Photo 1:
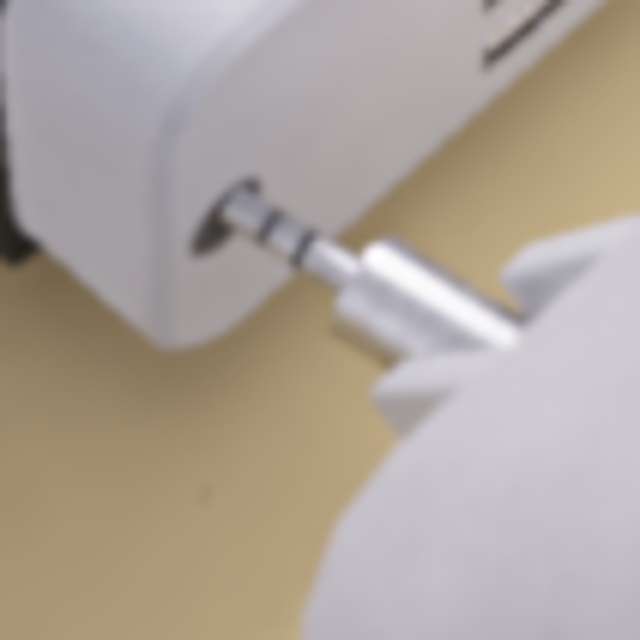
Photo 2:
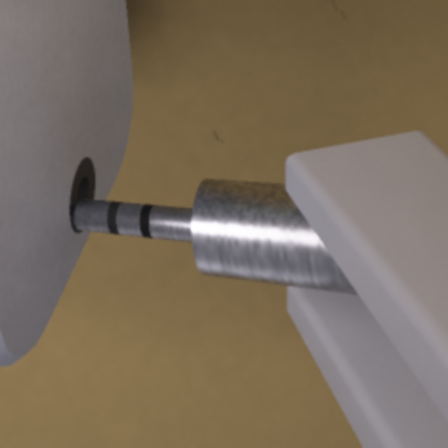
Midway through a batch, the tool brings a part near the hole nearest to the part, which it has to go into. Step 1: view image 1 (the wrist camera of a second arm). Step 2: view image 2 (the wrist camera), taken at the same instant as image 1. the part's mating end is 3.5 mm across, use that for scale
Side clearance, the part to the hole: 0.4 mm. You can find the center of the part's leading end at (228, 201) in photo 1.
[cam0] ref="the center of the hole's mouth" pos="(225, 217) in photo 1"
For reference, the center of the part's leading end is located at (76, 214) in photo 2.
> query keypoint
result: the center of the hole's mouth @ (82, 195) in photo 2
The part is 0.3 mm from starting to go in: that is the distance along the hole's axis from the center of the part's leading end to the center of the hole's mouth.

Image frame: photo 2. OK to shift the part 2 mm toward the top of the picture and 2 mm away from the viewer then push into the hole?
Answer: Not yet. Tilt the part's back end 5° toward the bottom of the picture and 6° away from the viewer, pivoting on its tip. Then make that move, and guide it straight in.
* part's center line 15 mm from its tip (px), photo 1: (373, 293)
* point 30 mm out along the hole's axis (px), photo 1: (486, 440)
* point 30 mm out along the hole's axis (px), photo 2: (388, 252)
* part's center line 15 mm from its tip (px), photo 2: (217, 227)
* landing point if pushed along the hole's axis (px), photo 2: (73, 213)
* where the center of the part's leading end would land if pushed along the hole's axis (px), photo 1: (225, 198)
